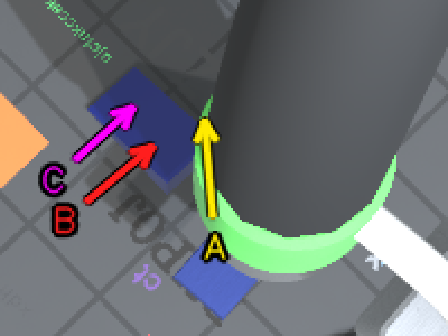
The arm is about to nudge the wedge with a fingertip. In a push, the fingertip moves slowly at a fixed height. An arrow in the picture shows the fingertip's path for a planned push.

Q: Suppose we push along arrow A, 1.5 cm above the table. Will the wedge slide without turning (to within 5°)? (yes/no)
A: no
